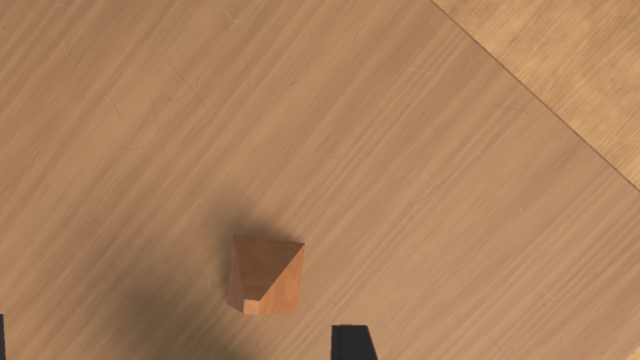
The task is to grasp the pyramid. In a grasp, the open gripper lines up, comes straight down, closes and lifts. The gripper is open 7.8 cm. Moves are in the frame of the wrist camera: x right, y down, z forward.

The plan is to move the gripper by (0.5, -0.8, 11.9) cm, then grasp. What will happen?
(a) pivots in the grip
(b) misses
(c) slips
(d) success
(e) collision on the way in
b
